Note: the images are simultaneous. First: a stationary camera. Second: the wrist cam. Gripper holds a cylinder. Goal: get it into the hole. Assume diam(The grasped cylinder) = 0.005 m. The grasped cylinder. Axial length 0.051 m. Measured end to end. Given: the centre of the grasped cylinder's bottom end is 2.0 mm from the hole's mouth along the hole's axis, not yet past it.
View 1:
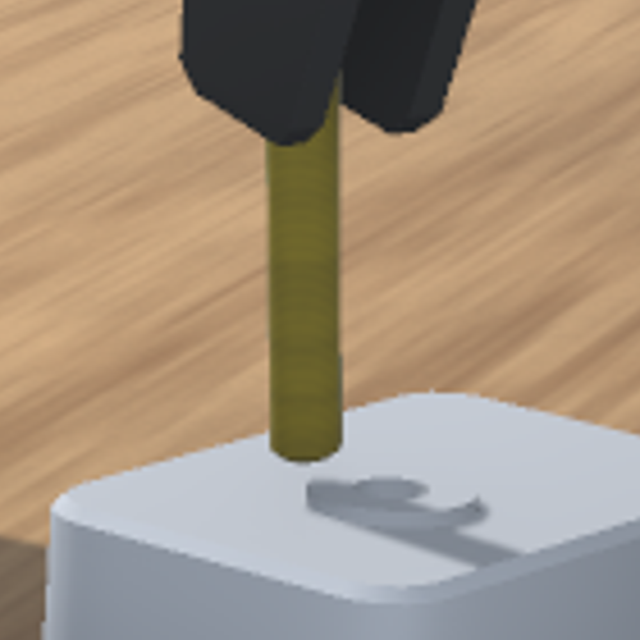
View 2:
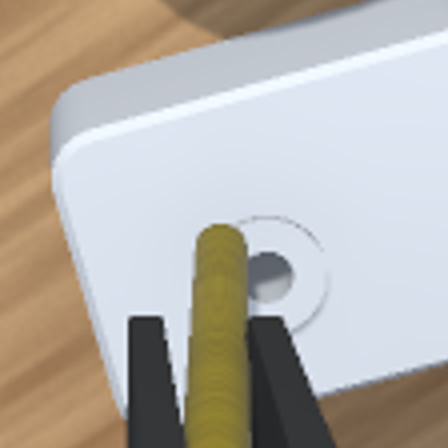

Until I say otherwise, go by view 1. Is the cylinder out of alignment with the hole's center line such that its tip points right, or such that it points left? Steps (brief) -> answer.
Tip at [306, 453]
20 mm back along its center line: [303, 172]
If it were straight, that would be at [329, 166]
The difference has a component of 26.0 px left
At about 14.72 px/mm, that's 26.0 / 14.72 = 1.8 mm
Its tail end leans asin(1.8 / 20) = 5° that way, so its tip points right
Final answer: Right

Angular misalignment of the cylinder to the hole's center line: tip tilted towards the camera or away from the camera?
Away
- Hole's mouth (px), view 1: [392, 488]
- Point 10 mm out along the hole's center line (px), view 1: [405, 346]
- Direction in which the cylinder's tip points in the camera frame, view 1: [0.08, 0.86, 0.50]
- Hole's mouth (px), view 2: [266, 277]
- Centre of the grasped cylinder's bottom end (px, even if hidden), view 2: [221, 246]
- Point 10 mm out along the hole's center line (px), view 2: [281, 316]
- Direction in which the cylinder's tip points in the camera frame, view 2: [0.12, -0.16, 0.98]
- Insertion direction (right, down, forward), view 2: [0.00, -0.16, 0.99]
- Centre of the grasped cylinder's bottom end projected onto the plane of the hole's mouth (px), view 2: [219, 239]
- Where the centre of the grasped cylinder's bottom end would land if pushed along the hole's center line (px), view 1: [303, 481]

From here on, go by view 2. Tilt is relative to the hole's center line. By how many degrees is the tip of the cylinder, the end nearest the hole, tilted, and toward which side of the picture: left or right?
6° to the right
